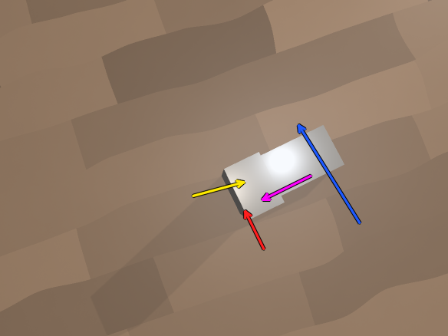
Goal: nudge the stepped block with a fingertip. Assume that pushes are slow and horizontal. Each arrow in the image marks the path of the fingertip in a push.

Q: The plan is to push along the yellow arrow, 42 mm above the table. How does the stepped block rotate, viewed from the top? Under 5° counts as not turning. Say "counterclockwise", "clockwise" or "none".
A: none
